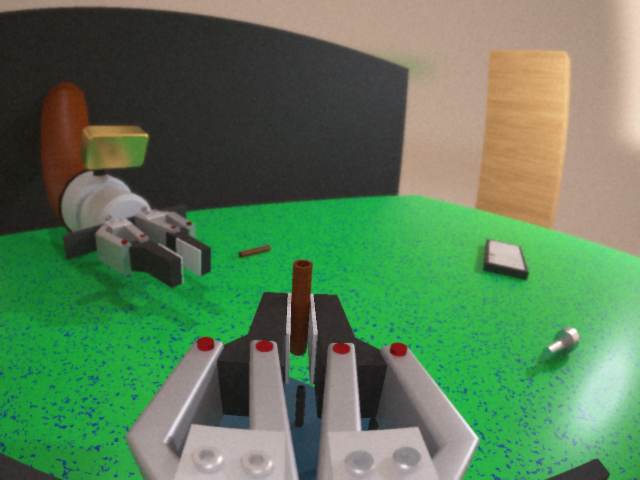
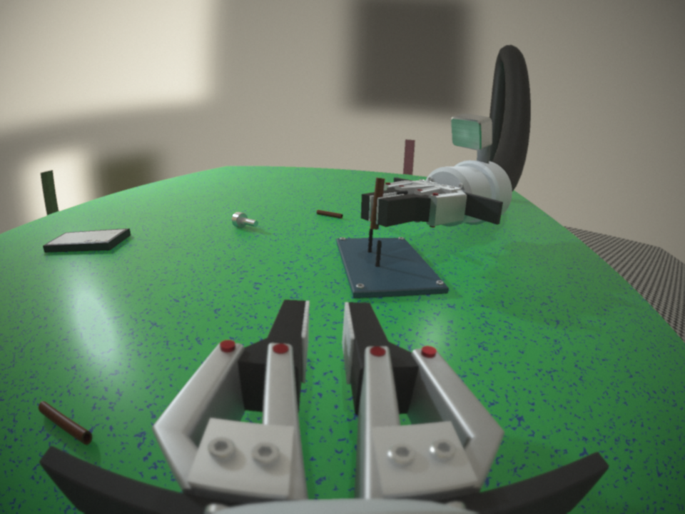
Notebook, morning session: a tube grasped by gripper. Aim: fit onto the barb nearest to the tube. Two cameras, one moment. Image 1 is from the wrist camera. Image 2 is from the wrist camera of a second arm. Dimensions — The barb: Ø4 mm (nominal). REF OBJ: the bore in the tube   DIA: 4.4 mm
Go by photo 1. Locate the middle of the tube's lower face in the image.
(298, 350)
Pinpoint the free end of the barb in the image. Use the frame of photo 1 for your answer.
(301, 387)
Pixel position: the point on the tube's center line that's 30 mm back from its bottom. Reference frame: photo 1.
(301, 282)
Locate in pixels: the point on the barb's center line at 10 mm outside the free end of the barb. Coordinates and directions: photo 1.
(302, 367)
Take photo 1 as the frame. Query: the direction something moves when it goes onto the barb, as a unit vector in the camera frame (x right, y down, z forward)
[-0.06, 0.95, 0.30]
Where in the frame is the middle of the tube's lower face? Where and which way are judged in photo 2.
(374, 228)
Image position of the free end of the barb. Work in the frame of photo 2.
(379, 241)
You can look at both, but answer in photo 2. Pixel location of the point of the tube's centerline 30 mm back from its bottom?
(379, 188)
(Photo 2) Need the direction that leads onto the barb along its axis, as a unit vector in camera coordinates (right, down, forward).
[-0.03, 0.92, 0.38]
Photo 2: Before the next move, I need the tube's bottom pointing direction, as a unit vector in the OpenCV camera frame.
[-0.10, 0.94, 0.33]
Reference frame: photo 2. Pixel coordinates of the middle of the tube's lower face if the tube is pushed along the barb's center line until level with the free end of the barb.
(373, 243)
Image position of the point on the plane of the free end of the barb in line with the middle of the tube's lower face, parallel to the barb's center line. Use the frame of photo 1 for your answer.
(296, 374)
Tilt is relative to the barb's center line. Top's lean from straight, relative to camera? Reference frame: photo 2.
4° away from the camera.
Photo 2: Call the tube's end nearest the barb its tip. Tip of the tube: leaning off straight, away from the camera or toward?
Toward
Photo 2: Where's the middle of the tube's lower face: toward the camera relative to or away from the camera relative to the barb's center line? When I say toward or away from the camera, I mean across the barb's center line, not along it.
Toward
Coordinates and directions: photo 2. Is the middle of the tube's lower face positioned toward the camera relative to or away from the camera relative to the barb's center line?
Toward
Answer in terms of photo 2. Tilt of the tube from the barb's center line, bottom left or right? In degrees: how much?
Left, 3 degrees
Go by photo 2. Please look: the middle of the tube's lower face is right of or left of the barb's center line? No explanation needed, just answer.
Left
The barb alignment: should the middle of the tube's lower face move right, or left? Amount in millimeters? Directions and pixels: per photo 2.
Right, 4.6 mm
